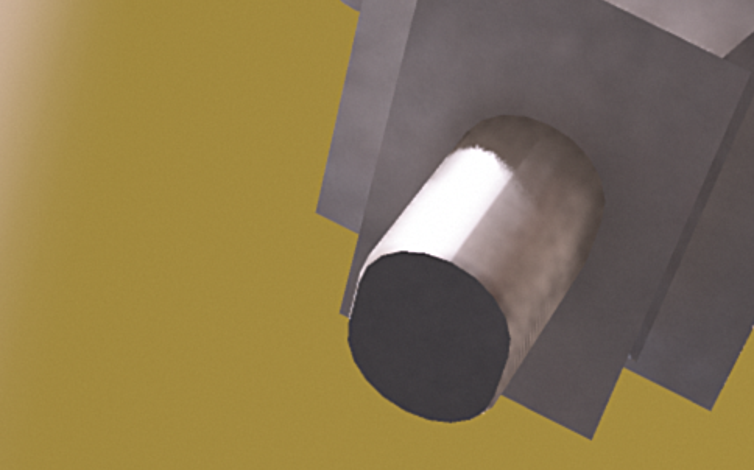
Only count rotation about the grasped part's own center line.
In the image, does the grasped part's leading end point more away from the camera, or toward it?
Toward
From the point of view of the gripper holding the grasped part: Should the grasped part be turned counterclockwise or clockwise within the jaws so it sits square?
Counterclockwise
